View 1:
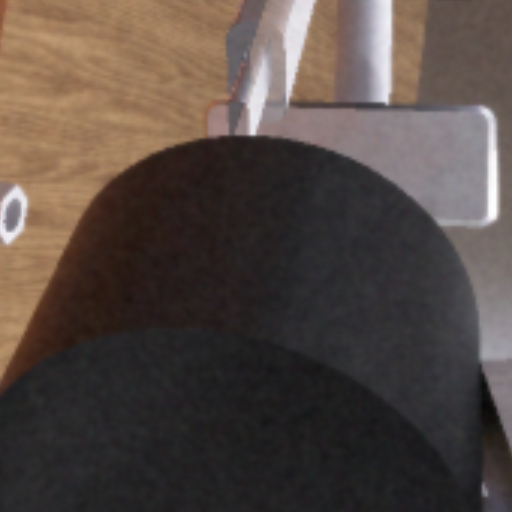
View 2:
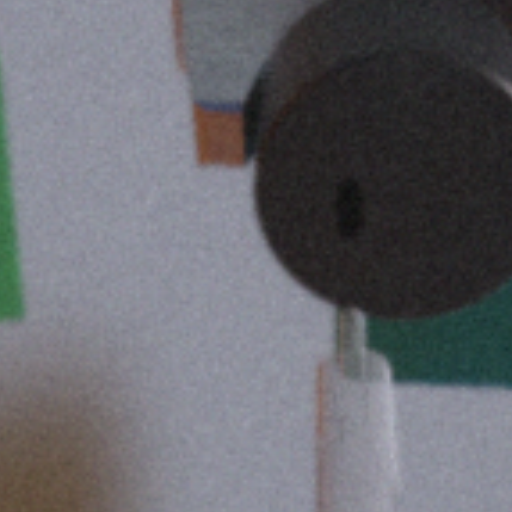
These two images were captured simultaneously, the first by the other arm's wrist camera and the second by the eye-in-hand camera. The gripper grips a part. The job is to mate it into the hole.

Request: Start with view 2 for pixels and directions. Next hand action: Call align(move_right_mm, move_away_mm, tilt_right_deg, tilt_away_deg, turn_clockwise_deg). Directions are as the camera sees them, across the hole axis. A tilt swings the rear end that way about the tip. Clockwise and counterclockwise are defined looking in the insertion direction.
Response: align(0.2, -0.2, 0, 0, 0)
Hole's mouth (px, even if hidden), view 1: (188, 293)
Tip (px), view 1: (238, 128)
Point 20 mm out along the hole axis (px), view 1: (228, 168)
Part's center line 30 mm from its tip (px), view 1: (276, 10)
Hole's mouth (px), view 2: (349, 208)
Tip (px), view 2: (351, 336)
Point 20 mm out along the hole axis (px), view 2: (352, 295)
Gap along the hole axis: 27.7 mm
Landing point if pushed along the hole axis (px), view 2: (347, 209)
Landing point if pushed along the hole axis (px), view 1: (186, 291)
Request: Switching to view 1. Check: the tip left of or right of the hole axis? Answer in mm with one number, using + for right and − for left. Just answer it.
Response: -0.3
